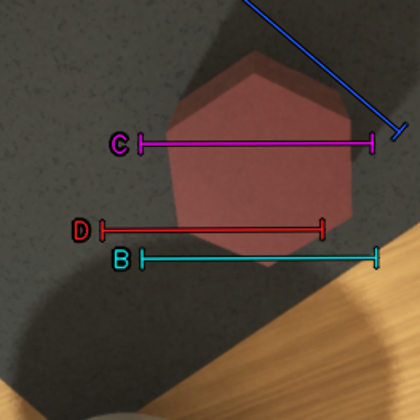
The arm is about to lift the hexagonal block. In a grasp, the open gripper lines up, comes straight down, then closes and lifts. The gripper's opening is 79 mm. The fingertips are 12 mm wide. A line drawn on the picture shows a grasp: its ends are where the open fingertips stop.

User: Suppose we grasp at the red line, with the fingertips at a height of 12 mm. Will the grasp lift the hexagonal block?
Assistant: No.
